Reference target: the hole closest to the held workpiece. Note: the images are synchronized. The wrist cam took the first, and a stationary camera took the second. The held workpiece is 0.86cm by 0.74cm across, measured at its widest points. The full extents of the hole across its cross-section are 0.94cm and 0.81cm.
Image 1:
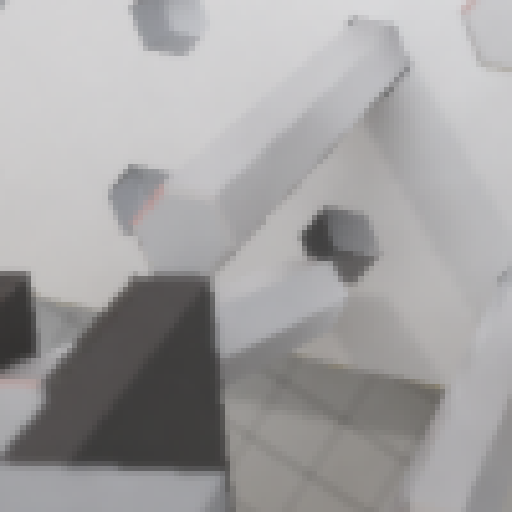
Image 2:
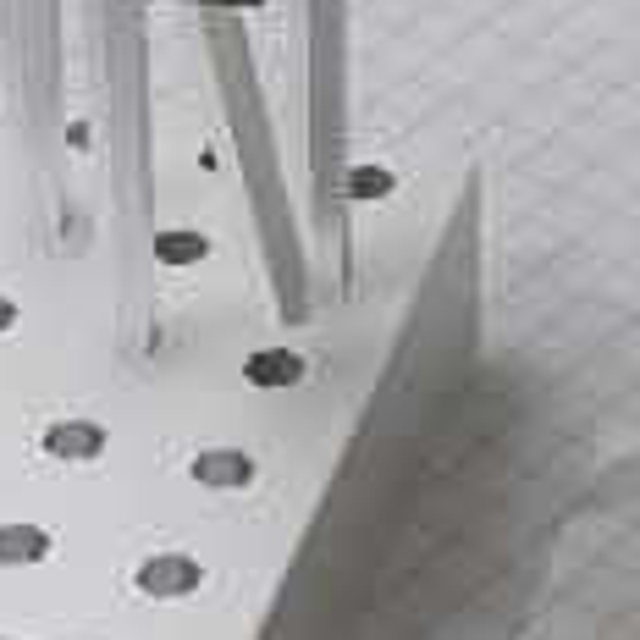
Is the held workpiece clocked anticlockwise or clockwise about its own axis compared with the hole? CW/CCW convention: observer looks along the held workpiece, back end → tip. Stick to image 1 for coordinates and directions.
anticlockwise
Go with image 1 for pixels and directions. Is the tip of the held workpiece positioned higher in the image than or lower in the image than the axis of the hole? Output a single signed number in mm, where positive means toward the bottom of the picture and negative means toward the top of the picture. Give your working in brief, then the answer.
Tip at (311, 294), hole at (340, 245)
Gap along the axis ≈ 10.1 mm
Pushed straight in, it lands at (333, 265)
Its miss has a component of 20.4 px toward the bottom of the picture
Scale that way ≈ 8.84 px/mm
Offset = 20.4 / 8.84 = 2.3 mm
So: 2.3
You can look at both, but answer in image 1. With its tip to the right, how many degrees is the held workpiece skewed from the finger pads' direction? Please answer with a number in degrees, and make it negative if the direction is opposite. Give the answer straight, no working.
3
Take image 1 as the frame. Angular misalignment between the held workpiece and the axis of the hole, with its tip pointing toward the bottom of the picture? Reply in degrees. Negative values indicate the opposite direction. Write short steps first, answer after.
Tip at (311, 294)
50 mm back along its center line: (145, 371)
If it were straight, that would be at (169, 482)
The difference has a component of 107.0 px toward the top of the picture
At about 11.44 px/mm, that's 107.0 / 11.44 = 9.4 mm
Its back end leans asin(9.4 / 50) = 11° that way, so its tip points toward the bottom of the picture
So: 11
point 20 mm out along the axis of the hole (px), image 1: (295, 303)
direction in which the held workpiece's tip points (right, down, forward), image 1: [0.06, -0.06, 1.00]
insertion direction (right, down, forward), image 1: [0.03, -0.25, 0.97]
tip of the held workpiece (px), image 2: (288, 314)
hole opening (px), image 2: (273, 368)
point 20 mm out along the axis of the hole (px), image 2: (270, 251)
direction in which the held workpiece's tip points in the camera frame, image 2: [0.22, 0.84, 0.50]
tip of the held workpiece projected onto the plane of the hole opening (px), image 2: (289, 373)
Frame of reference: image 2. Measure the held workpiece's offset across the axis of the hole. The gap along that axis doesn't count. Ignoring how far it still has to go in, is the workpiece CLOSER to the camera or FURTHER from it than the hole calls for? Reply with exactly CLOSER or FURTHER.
CLOSER
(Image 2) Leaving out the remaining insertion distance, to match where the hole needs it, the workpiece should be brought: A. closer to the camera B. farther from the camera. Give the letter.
B
